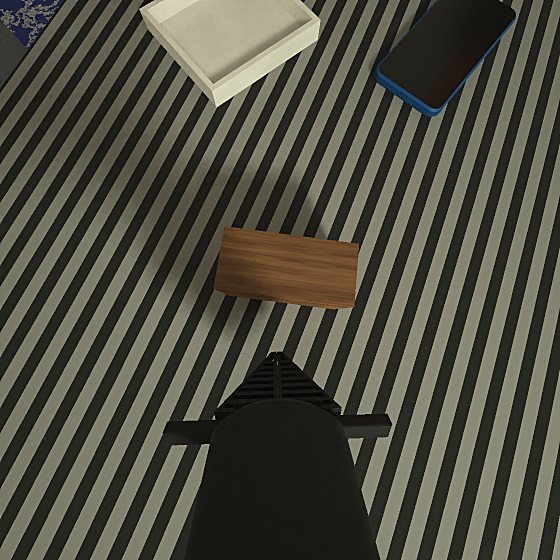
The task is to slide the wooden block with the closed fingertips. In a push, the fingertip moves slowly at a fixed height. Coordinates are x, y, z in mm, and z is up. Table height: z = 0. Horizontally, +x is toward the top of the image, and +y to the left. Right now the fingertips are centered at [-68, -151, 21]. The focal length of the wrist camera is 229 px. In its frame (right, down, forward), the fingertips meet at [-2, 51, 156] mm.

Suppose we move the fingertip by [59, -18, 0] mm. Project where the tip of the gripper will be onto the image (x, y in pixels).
[301, 268]

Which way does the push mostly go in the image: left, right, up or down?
up

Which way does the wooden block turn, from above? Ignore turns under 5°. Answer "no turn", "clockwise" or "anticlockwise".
anticlockwise
